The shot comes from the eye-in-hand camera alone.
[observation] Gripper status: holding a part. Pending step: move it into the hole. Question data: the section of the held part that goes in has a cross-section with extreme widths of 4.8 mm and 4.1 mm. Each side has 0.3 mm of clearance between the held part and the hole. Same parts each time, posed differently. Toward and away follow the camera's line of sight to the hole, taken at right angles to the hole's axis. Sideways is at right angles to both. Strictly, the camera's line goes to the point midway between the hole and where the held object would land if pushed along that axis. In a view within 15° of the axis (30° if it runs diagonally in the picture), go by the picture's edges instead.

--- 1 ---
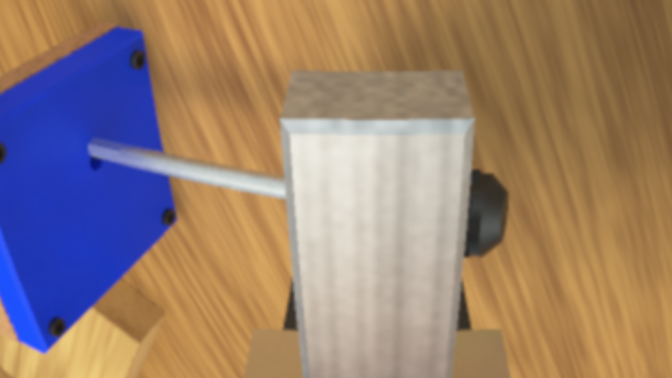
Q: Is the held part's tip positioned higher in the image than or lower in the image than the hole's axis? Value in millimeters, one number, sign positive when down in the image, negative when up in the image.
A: -2.9

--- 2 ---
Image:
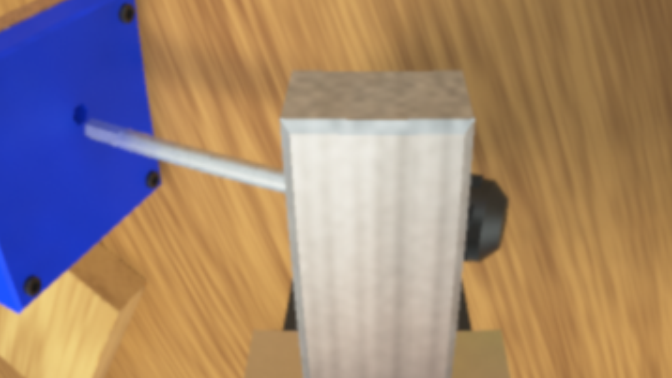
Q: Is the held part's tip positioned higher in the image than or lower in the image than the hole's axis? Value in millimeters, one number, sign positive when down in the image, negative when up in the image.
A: +2.3

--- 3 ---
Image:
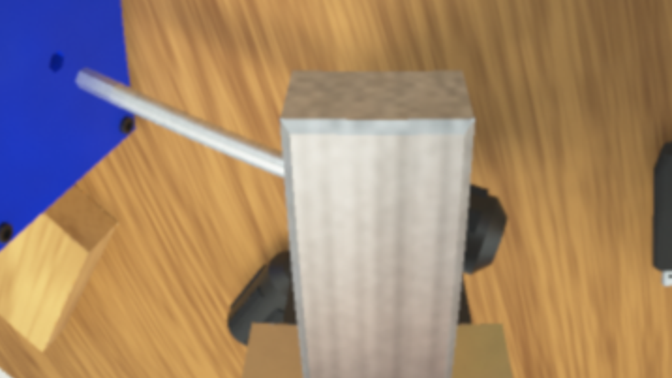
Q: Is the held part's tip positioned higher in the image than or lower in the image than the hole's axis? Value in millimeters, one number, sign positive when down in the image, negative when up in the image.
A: +1.2

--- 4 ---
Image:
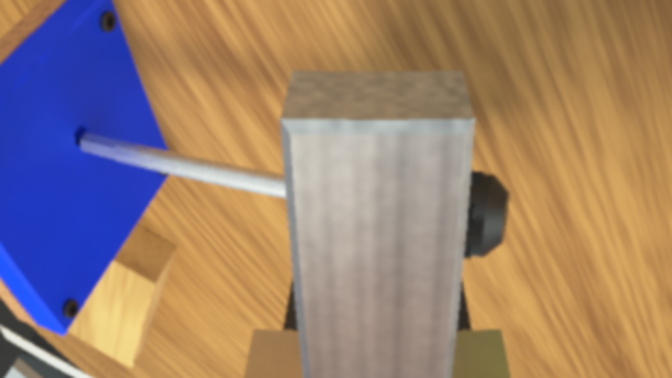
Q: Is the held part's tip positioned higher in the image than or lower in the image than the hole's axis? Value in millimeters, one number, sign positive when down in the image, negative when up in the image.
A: +1.1

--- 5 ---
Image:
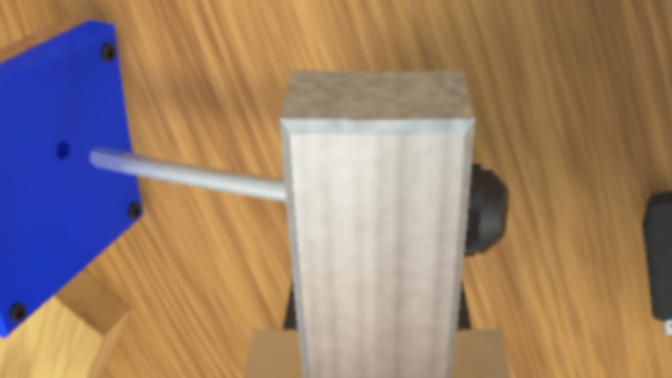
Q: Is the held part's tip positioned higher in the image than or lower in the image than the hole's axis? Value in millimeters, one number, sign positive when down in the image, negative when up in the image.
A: -0.9

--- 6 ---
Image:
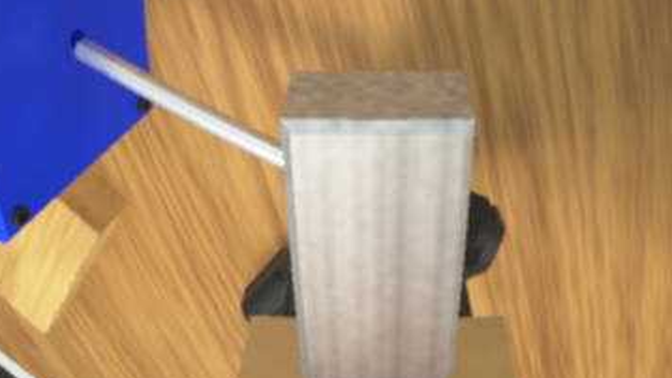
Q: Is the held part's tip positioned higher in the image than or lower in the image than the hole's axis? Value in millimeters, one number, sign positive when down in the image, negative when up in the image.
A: +1.7
